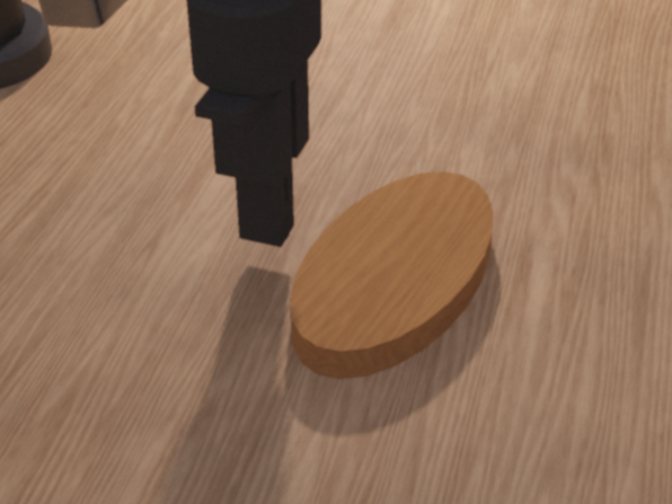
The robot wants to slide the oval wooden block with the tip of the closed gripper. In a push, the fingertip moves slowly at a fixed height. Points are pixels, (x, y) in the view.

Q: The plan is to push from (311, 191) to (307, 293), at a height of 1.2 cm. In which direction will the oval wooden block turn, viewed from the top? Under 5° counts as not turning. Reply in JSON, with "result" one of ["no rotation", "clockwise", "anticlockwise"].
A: {"result": "anticlockwise"}
